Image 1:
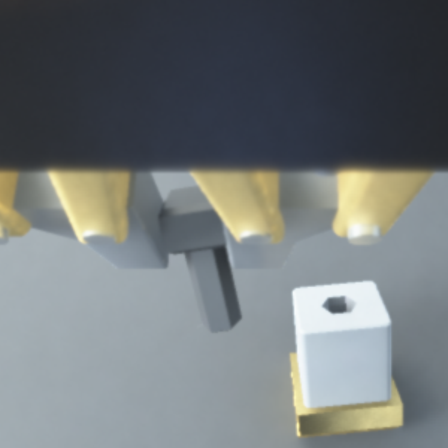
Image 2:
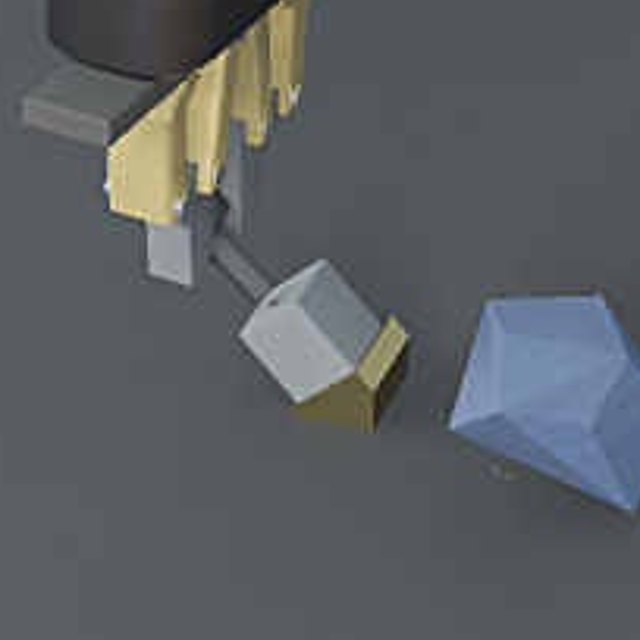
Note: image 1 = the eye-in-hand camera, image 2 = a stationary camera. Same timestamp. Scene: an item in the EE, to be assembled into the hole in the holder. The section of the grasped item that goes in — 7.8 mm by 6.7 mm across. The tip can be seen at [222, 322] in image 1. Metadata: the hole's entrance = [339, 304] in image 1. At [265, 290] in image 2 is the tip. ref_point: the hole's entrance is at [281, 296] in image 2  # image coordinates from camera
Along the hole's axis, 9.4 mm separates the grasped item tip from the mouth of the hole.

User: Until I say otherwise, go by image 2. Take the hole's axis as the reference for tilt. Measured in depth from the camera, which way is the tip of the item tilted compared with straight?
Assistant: Away from the camera
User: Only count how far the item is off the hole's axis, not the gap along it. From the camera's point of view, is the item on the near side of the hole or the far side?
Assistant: The near side.
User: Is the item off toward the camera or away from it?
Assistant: toward
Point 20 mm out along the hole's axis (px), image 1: [336, 223]
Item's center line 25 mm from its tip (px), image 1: [193, 203]
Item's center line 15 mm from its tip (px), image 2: [218, 241]
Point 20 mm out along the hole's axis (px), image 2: [224, 229]
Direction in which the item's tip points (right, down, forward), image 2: [0.68, 0.69, 0.23]
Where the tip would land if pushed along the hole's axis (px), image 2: [293, 323]
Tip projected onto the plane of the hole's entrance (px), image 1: [228, 362]
